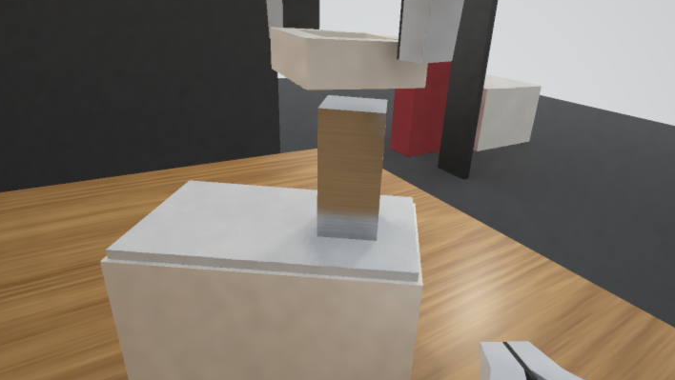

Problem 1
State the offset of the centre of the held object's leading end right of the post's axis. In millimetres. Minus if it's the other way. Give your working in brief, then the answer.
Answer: Leading end at (345, 77), post at (355, 103)
Gap along the axis ≈ 8.5 mm
Pushed straight on, it lands at (344, 102)
Its miss has a component of 10.8 px left
Scale that way ≈ 2.82 px/mm
Offset = 10.8 / 2.82 = 3.8 mm
=> -3.8
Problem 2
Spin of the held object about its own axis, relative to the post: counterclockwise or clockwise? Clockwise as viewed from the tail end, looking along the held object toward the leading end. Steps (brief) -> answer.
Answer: Across its leading end, its midline runs from (286, 78) to (397, 77)
Matched to the post, that would run from (285, 73) to (404, 82)
So it's rolled about 29° counterclockwise
=> Counterclockwise
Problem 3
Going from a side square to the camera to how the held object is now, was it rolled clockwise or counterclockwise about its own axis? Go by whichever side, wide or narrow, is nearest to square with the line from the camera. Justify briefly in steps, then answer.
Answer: Across its leading end, its midline runs from (286, 78) to (397, 77)
Square to the camera, that would run from (284, 74) to (404, 81)
So it's rolled about 23° counterclockwise
=> Counterclockwise
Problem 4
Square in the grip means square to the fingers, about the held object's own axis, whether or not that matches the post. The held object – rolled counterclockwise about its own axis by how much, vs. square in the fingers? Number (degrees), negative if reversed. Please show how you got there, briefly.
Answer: Across its leading end, its midline runs from (286, 78) to (397, 77)
Square in the fingers, that would run from (298, 82) to (382, 74)
So it's rolled about 23° clockwise
=> -23
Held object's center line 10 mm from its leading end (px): (346, 47)
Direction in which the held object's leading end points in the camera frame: [-0.07, 0.91, 0.41]
